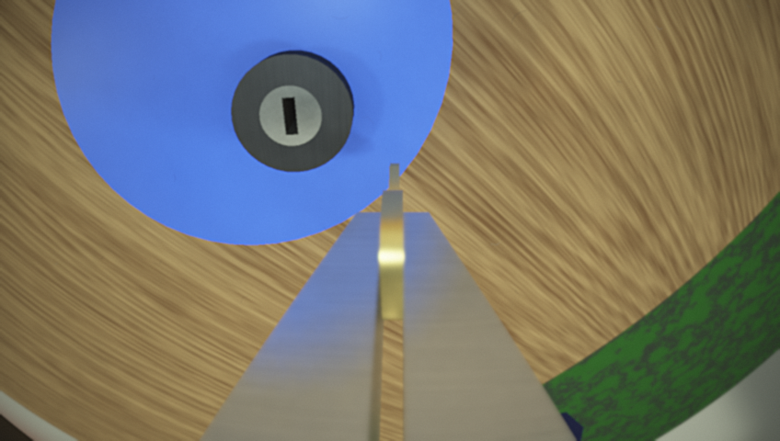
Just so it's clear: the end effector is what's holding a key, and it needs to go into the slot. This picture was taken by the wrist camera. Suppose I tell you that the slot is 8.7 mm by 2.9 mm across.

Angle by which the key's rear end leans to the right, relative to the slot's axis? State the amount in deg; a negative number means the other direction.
-4
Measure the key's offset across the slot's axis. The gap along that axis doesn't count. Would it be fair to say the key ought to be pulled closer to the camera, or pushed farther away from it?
pulled
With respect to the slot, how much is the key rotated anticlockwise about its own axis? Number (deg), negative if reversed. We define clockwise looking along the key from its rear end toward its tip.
1
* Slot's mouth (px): (290,116)
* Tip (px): (394,167)
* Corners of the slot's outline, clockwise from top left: (281,97), (294,96), (298,134), (285,135)
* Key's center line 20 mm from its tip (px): (393,215)
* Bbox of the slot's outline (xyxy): [281, 96, 298, 135]
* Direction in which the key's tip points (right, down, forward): [0.01, -0.56, 0.83]
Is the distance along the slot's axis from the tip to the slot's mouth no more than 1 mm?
Yes
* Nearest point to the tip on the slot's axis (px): (289,116)
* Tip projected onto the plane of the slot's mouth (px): (394,167)
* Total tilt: 4°
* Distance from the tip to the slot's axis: 0.0264 m
